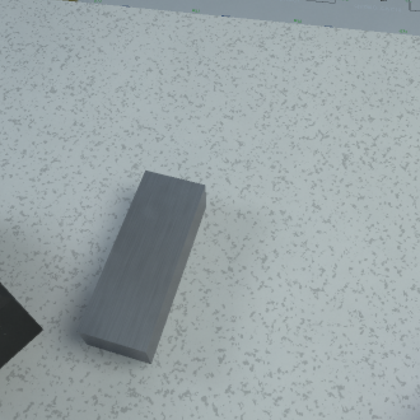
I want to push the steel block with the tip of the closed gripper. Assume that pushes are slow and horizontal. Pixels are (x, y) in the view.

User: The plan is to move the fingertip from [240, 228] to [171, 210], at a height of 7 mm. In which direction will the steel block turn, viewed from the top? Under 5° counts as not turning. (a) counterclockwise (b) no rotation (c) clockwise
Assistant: a
